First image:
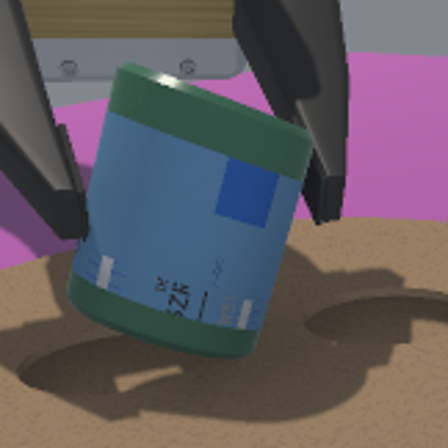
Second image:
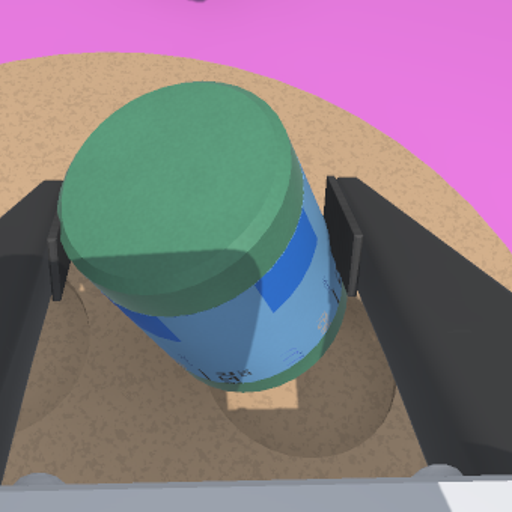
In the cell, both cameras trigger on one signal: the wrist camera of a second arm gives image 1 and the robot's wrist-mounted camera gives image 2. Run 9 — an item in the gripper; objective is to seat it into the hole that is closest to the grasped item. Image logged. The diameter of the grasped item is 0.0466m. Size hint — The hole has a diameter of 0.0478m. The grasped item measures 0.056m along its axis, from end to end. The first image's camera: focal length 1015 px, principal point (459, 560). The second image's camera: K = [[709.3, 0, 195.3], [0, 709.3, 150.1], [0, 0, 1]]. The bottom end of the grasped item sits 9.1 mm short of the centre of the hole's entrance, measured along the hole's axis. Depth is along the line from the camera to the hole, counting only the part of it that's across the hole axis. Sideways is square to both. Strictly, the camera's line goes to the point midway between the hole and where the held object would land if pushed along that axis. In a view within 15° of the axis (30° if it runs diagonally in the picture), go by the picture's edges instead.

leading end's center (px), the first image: (161, 328)
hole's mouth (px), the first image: (113, 357)
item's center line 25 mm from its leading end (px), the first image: (186, 230)
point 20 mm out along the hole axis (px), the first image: (97, 281)
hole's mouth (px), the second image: (299, 356)
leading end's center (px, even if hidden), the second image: (252, 298)
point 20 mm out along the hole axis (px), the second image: (316, 317)
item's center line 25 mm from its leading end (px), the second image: (219, 251)
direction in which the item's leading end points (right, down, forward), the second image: [0.35, 0.57, 0.75]
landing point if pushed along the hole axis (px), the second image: (247, 316)
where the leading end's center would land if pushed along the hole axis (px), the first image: (168, 363)

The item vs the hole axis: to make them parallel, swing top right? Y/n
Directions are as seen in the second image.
yes

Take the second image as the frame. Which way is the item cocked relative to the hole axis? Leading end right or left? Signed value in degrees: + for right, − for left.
+21

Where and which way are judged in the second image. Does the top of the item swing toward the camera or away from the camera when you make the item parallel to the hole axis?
away

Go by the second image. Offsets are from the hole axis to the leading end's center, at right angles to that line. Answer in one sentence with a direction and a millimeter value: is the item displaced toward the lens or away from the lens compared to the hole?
It is displaced 5 mm away from the lens.

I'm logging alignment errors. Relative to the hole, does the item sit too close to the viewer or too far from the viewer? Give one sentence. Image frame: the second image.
It sits too far from the viewer.

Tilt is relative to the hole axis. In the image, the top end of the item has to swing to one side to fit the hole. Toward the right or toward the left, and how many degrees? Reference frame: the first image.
Toward the left, 24°

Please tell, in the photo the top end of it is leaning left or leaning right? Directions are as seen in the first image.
right
